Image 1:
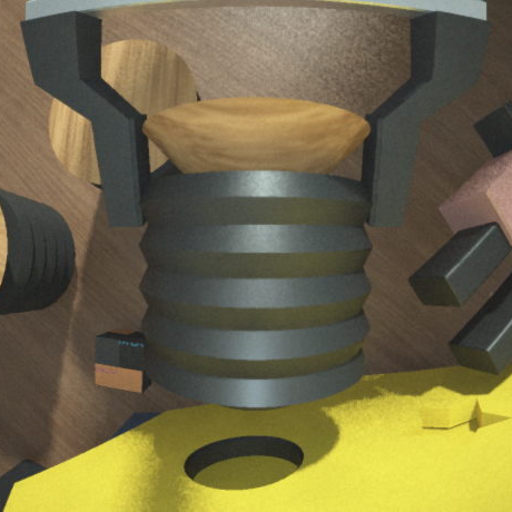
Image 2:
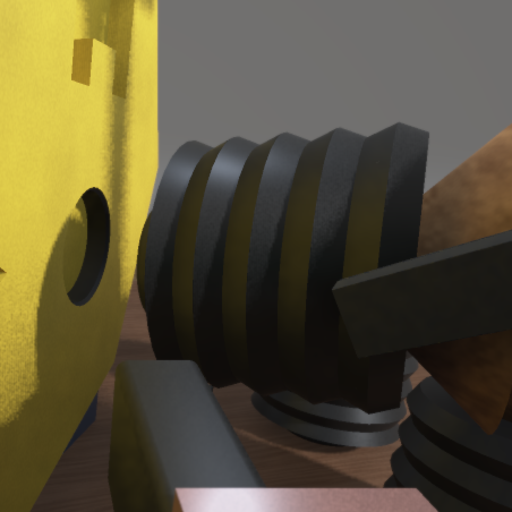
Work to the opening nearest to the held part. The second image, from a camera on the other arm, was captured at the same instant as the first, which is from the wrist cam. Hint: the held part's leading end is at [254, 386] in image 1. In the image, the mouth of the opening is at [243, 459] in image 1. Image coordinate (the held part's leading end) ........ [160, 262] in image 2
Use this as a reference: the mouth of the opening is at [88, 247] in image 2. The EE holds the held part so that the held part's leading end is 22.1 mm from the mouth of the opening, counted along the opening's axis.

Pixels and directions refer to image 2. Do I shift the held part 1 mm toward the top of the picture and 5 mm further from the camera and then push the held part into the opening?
Not yet. Tilt the held part's back end 5° toward the bottom of the picture and 8° further from the camera, pivoting on its leading end. Then make that move, and guide it straight in.
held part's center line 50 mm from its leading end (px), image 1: [256, 197]
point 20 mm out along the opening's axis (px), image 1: [235, 395]
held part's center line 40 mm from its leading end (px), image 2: [340, 269]
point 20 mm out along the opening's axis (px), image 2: [158, 257]
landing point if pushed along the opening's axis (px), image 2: [80, 251]
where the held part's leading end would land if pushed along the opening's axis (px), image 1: [263, 457]
